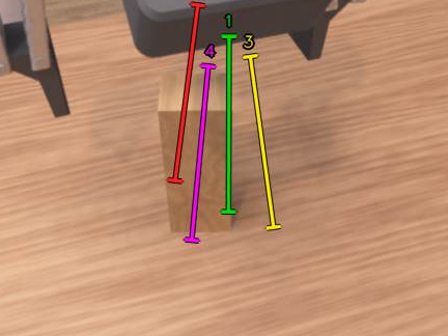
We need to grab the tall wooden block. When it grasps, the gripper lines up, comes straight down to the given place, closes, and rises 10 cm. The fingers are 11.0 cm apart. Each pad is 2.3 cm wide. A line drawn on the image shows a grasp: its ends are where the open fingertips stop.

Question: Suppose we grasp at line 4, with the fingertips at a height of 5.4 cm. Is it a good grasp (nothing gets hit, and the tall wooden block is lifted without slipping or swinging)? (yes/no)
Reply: yes
